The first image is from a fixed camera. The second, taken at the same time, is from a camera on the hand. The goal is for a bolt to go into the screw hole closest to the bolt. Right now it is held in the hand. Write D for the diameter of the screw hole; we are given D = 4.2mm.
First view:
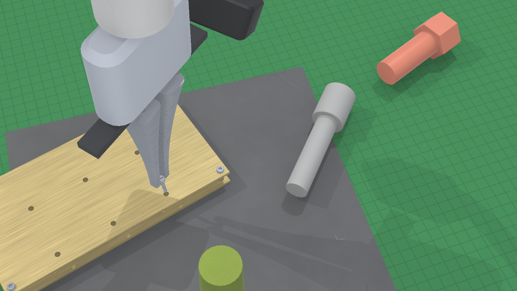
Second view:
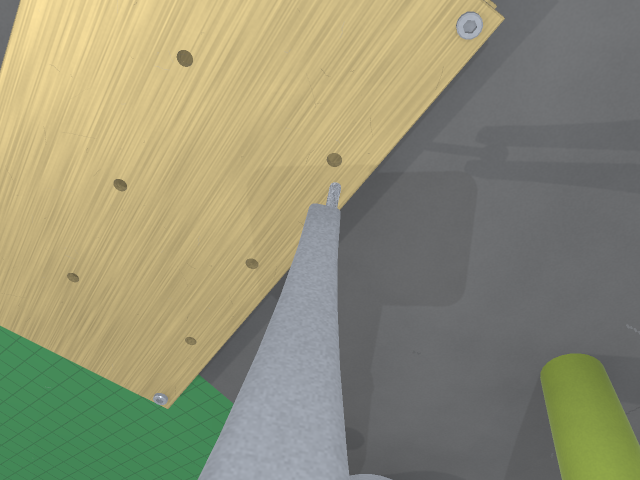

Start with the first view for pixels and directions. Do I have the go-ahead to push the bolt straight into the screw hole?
No. Tilt the bolt's rear end 4 degrees right and 4 degrees to the far side, pivoting on its tip. Move the bolt 3 mm to the far side. Then slide it straight in.
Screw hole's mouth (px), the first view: (166, 193)
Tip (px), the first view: (165, 190)
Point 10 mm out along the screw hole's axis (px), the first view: (164, 187)
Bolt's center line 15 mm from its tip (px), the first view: (162, 182)
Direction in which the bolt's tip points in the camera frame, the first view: [0.04, 0.48, 0.88]
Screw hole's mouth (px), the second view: (334, 160)
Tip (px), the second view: (335, 186)
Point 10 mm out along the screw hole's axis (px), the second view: (330, 177)
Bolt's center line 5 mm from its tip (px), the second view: (333, 198)
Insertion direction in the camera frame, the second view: [0.13, -0.57, 0.81]
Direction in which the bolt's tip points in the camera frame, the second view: [0.14, -0.65, 0.75]
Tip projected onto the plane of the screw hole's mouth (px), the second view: (339, 169)
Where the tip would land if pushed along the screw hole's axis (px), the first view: (166, 197)
